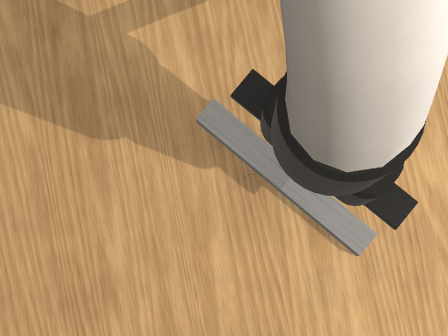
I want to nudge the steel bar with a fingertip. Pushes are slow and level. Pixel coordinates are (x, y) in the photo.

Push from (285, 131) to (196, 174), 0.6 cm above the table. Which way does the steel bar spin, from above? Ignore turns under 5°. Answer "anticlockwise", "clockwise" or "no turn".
anticlockwise
